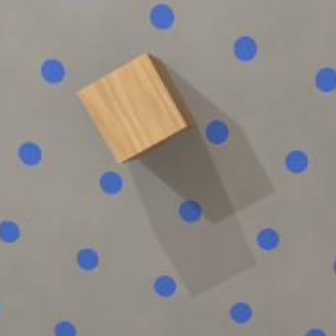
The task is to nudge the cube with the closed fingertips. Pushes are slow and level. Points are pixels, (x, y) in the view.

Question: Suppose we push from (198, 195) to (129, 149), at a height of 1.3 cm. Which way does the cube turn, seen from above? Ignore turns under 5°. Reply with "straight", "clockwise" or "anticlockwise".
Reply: clockwise
